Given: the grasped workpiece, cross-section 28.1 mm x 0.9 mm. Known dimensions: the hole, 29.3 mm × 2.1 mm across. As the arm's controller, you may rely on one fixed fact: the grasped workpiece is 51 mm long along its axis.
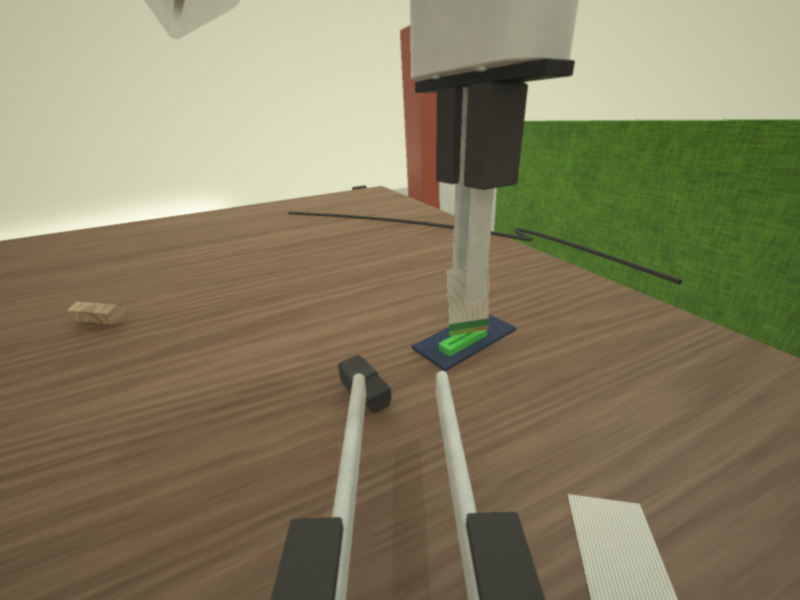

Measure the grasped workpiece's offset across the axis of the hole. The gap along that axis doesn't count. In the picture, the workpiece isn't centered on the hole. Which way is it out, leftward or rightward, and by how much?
Rightward, 3.7 mm

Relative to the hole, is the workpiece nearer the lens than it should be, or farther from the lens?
Farther

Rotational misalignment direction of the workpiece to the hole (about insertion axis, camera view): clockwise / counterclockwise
clockwise

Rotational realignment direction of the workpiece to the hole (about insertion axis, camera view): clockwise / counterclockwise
counterclockwise

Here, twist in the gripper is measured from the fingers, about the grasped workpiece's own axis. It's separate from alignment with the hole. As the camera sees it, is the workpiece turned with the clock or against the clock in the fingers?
with

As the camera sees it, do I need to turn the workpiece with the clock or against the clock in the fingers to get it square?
against

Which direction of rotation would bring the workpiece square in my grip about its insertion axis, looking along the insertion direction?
Counterclockwise
